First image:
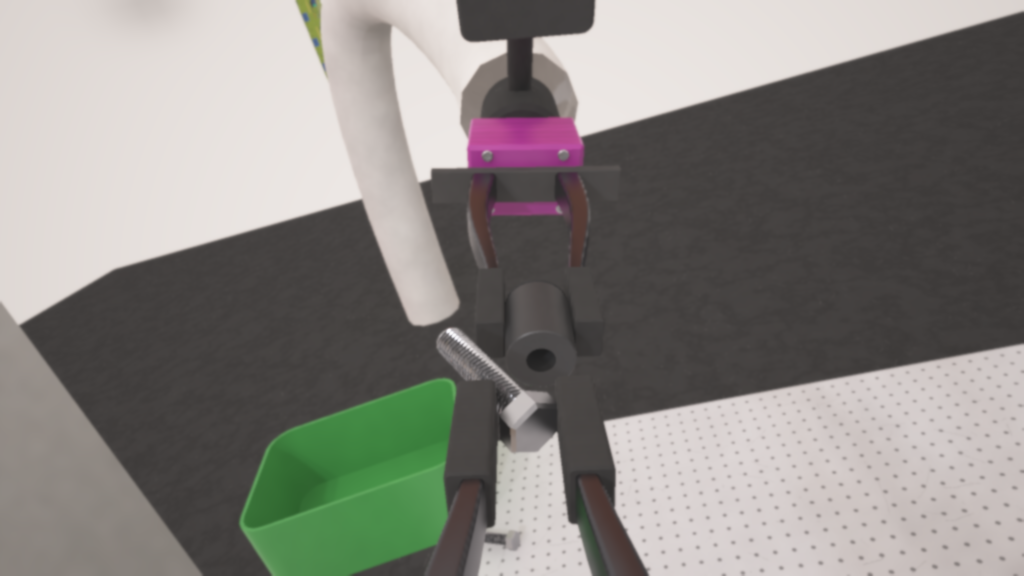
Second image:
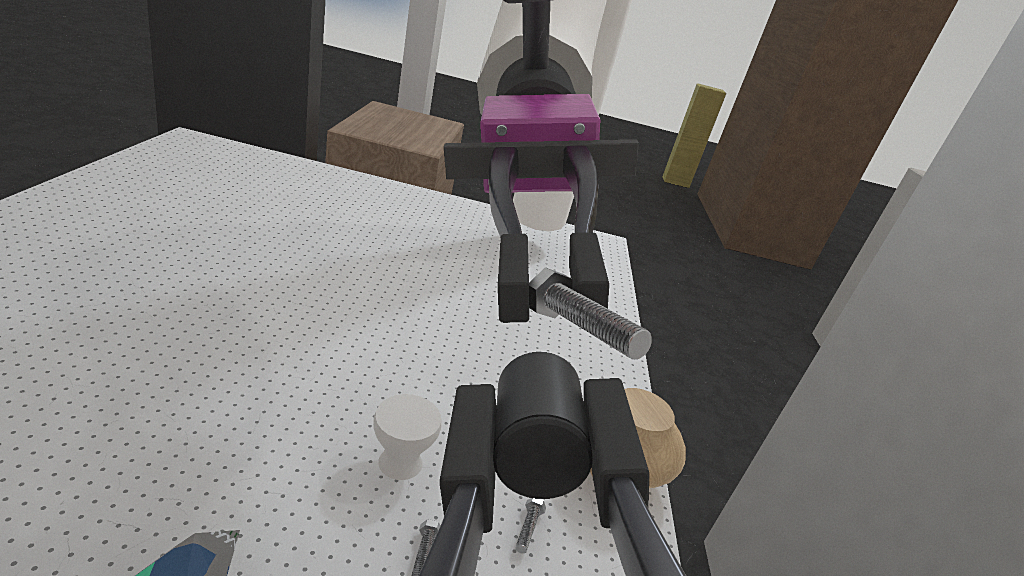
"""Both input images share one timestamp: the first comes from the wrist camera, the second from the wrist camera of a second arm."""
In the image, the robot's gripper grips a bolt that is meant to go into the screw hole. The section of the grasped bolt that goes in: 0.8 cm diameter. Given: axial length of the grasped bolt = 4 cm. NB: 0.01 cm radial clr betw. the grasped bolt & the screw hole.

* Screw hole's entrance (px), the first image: (541, 360)
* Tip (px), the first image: (449, 340)
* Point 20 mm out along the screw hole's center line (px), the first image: (545, 412)
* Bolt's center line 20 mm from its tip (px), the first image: (489, 380)
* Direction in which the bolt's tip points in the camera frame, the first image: [-0.55, -0.41, 0.73]
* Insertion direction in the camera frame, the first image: [-0.01, -0.53, 0.85]
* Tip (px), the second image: (640, 345)
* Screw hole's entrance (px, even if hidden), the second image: (538, 386)
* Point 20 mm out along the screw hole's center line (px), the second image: (536, 346)
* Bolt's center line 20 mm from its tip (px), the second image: (587, 314)
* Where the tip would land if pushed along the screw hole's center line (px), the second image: (641, 349)
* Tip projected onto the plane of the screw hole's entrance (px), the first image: (450, 335)
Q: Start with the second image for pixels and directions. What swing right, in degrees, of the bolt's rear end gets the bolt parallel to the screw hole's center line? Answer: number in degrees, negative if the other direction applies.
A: 31
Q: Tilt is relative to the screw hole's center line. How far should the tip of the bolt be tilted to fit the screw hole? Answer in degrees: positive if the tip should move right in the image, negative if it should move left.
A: -31°
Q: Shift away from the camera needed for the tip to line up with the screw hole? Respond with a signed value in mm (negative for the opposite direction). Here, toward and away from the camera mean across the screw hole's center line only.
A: 5
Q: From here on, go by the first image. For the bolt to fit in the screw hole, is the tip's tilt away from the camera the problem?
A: Yes
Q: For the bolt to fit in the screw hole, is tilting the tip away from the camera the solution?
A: No
